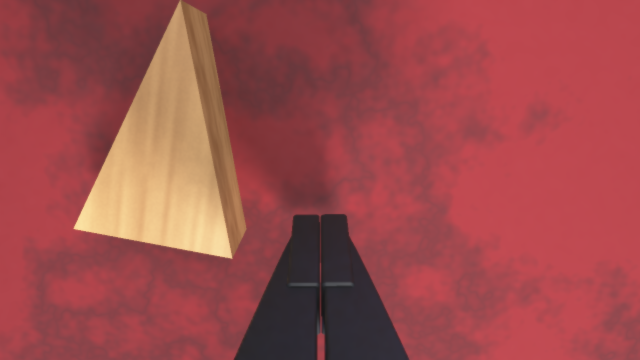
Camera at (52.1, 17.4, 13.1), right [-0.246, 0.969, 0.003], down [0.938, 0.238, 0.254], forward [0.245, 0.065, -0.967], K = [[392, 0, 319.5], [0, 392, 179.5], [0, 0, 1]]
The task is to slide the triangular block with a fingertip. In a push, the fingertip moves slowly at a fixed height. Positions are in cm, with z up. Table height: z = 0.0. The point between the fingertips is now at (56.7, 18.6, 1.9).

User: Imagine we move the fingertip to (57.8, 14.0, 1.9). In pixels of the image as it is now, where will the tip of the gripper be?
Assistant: (164, 234)

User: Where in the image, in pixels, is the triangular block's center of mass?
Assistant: (176, 162)

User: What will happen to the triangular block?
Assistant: It slides, and turns clockwise by about 40° (seen from above).

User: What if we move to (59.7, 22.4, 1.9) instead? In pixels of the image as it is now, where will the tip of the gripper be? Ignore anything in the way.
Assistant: (410, 343)
